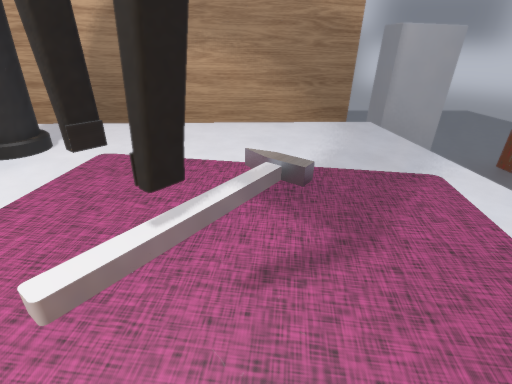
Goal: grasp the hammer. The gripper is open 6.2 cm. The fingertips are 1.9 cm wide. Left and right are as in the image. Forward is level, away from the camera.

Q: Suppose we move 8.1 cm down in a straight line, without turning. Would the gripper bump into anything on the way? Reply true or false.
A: true
